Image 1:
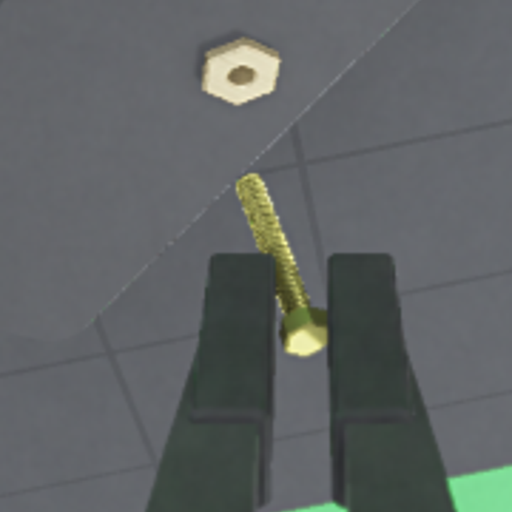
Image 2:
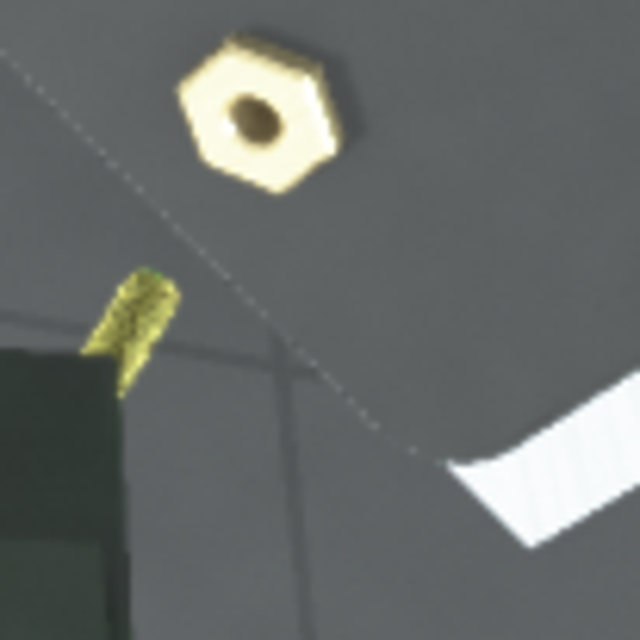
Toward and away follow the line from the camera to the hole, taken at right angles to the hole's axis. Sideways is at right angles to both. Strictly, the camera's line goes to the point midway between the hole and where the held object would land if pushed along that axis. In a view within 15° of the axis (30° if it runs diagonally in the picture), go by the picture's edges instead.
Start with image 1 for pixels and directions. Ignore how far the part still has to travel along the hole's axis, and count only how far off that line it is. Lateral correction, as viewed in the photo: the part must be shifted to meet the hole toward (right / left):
Right
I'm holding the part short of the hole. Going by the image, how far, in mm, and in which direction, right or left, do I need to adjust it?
1.2 mm, right
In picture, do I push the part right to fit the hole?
Yes
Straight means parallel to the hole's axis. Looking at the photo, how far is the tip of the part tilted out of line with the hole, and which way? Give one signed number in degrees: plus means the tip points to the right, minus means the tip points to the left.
-9°
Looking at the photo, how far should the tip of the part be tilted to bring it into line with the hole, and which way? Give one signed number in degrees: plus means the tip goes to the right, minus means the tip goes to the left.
9°
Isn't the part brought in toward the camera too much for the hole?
Yes
